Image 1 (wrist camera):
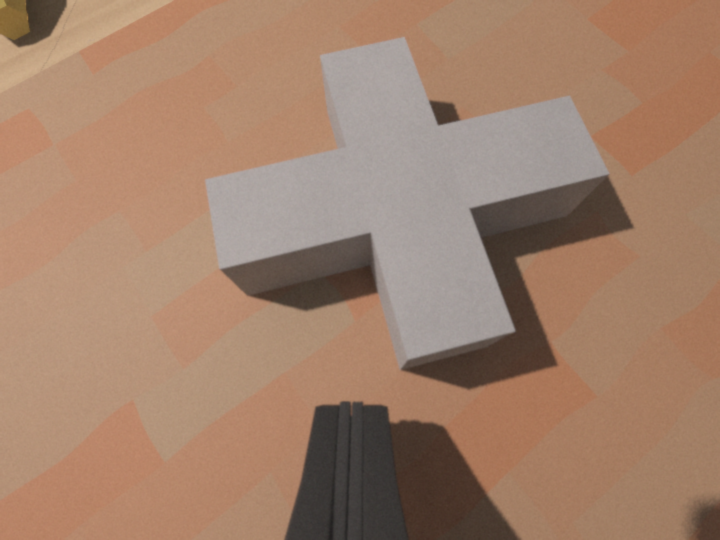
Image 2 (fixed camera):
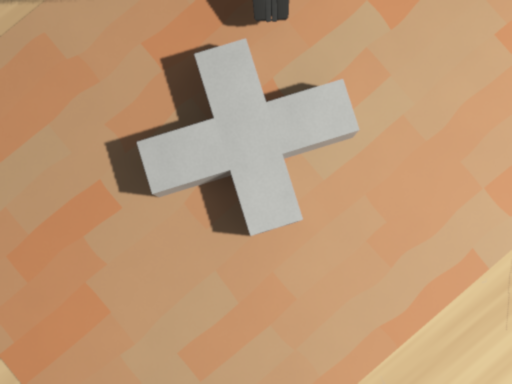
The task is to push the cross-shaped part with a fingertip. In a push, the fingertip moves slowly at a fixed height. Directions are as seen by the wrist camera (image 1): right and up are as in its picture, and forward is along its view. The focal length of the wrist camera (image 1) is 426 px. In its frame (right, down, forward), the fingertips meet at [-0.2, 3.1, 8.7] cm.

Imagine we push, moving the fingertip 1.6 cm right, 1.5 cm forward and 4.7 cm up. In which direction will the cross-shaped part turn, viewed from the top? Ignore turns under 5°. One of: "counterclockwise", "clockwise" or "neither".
counterclockwise
